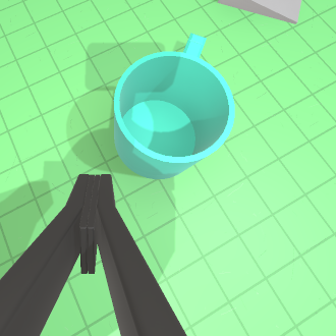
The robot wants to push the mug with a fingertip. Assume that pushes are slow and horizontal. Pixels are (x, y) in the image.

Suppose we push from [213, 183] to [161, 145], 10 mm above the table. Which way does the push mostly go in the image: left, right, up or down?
left

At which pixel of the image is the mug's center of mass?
[164, 118]

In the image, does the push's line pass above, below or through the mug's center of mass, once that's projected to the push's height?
Below it

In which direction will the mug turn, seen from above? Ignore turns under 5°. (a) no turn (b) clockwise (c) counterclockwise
b
